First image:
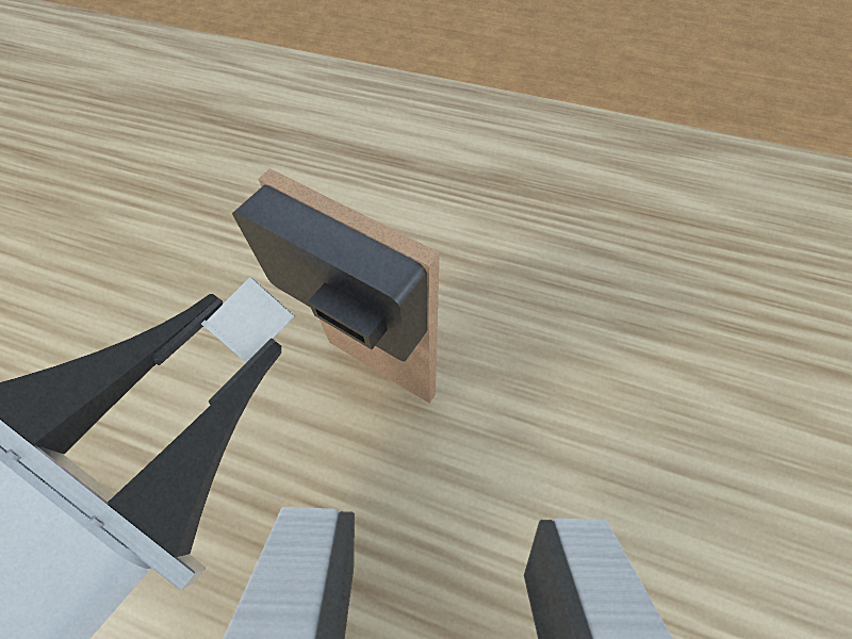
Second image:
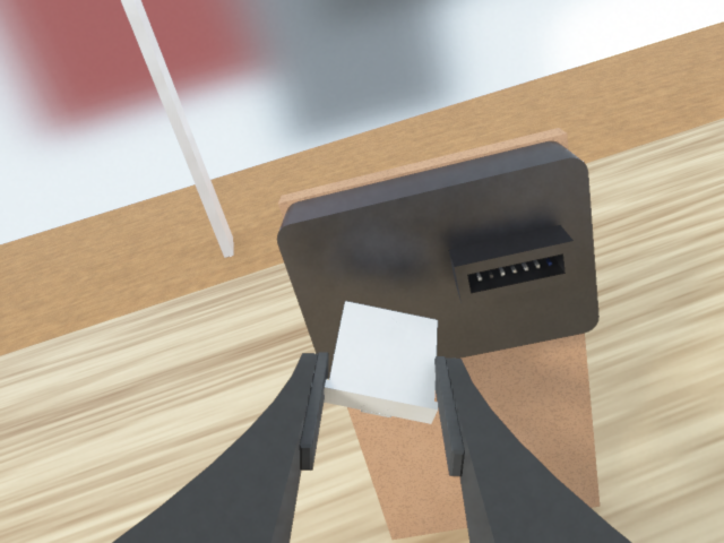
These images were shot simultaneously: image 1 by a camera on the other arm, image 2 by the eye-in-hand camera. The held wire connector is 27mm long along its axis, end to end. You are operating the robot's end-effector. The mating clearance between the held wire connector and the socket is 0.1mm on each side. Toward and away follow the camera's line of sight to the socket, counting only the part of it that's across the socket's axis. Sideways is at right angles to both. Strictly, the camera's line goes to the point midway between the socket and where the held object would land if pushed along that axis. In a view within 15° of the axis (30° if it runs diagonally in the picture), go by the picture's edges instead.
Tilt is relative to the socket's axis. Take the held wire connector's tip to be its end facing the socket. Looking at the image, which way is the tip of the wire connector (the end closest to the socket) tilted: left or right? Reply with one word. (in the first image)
right

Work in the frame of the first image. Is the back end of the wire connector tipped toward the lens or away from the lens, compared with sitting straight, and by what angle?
Away from the lens, 17.5°

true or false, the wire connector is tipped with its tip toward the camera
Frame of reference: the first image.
true

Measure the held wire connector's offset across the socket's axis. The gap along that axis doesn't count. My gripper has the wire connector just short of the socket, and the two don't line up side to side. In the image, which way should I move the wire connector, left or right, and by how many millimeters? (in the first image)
Right, 27.7 mm

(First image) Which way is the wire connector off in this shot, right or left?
It's off to the left.

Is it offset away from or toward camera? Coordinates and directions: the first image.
Away
